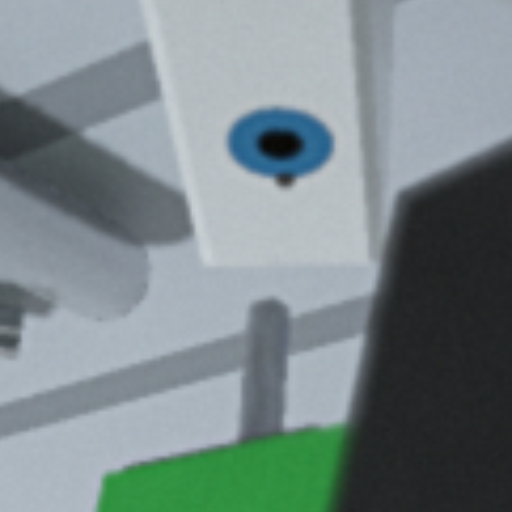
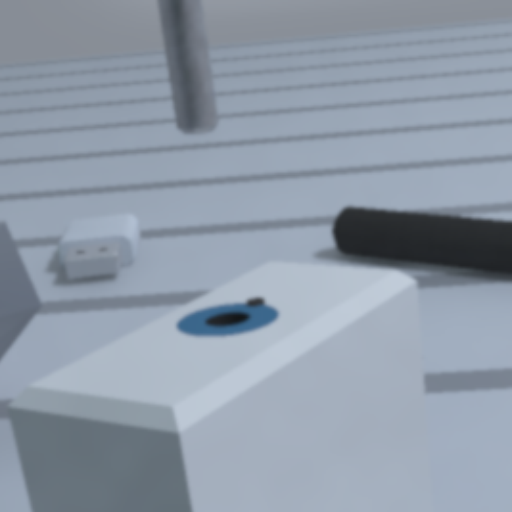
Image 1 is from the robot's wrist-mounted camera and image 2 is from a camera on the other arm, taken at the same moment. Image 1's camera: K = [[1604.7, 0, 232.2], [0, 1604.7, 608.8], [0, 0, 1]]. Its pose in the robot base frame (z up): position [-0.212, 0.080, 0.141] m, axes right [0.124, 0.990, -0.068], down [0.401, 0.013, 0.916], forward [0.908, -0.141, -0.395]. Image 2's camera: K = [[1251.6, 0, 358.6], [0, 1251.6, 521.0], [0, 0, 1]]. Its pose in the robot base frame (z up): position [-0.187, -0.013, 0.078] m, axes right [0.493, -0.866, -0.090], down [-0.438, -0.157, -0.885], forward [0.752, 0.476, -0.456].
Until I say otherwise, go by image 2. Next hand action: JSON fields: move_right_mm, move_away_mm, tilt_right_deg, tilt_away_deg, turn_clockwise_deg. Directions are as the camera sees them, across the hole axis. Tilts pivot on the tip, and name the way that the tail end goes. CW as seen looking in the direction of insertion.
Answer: {"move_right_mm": 0.2, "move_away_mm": 0.1, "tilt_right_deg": 0, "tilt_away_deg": 0, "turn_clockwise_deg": 0}
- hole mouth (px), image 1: (280, 144)
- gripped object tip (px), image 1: (269, 306)
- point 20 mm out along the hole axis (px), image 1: (267, 319)
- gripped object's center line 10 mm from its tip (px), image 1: (262, 400)
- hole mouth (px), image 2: (227, 319)
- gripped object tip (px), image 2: (198, 131)
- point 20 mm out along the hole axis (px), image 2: (198, 117)
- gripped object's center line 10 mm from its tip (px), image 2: (182, 19)
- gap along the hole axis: 1.9 cm
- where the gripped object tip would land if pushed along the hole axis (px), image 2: (226, 320)
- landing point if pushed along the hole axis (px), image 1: (281, 142)
